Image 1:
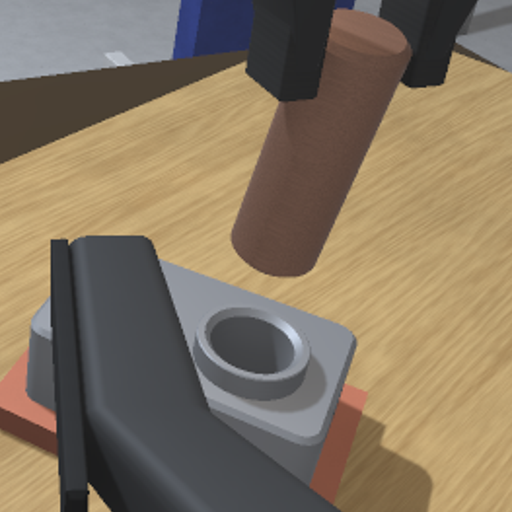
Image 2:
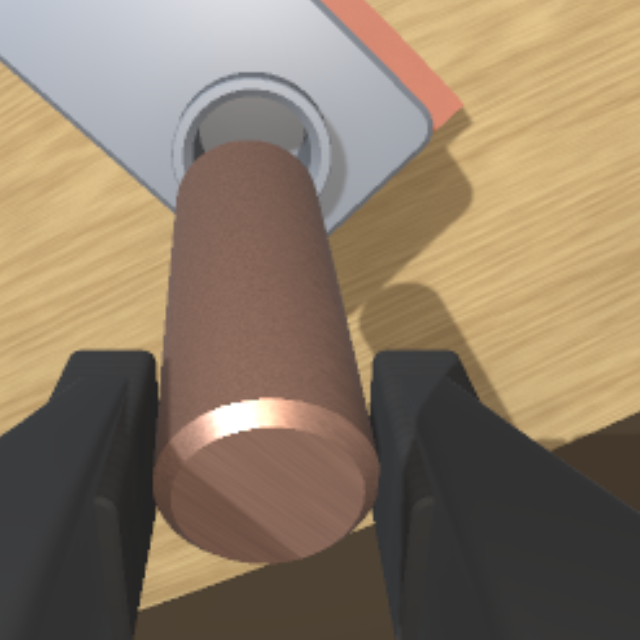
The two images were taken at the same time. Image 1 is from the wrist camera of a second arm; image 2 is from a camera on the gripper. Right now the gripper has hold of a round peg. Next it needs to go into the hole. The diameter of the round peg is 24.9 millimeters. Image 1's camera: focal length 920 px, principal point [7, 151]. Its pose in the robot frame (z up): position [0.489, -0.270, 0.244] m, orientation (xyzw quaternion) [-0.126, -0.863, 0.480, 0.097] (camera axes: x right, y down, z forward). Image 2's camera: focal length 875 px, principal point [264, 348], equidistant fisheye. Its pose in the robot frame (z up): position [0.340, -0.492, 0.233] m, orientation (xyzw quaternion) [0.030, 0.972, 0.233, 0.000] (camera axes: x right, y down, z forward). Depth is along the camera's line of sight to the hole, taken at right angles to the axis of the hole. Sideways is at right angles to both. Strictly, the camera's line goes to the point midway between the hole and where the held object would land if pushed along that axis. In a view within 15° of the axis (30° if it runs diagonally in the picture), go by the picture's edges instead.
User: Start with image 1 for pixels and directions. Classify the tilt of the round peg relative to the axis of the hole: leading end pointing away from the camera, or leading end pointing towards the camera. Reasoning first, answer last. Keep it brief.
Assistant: If it were straight, the round peg would be seen about 55° from end-on
It's seen about 50° from end-on
Its back end leans 55 - 50 = 5° towards the camera, so its leading end points away from the camera
Answer: Away
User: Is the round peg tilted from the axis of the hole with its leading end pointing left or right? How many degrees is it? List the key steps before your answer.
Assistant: Leading end at [271, 250]
50 mm back along its center line: [328, 112]
If it were straight, that would be at [308, 98]
The difference has a component of 22.6 px right
At about 4.06 px/mm, that's 22.6 / 4.06 = 5.6 mm
Its back end leans asin(5.6 / 50) = 6° that way, so its leading end points left
Answer: Left, 6 degrees
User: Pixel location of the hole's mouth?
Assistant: [253, 339]
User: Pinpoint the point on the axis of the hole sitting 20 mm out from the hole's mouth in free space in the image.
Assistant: [265, 289]
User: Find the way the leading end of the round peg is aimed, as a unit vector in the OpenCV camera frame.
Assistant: [-0.11, 0.77, 0.62]
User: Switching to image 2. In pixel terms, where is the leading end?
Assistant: [246, 200]
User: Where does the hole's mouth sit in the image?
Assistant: [251, 156]
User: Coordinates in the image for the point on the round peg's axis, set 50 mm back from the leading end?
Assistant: [258, 367]
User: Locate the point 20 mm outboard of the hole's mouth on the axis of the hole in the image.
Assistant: [251, 182]
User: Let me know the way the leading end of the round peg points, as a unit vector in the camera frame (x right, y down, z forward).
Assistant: [-0.05, -0.57, 0.82]
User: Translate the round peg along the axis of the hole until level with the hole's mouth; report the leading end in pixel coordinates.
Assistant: [247, 154]
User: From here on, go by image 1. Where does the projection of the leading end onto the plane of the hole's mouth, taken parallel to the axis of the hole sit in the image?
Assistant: [249, 338]
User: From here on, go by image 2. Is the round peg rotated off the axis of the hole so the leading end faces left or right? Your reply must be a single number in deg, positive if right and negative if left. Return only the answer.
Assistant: -2
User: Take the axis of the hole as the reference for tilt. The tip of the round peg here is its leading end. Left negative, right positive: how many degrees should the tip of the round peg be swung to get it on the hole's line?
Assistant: 2°
